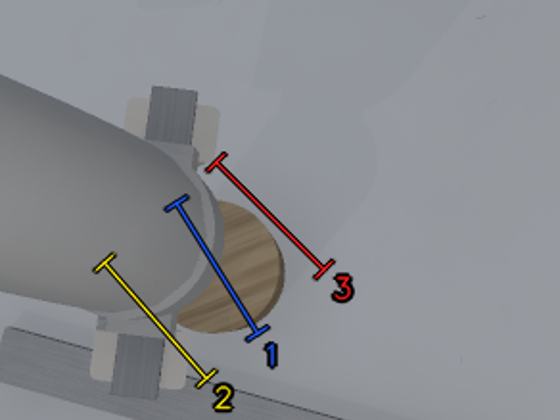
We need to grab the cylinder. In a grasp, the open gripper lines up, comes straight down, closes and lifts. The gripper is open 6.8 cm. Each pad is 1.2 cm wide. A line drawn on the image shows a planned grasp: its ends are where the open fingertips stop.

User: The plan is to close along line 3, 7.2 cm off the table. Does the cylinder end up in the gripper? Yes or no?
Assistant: No
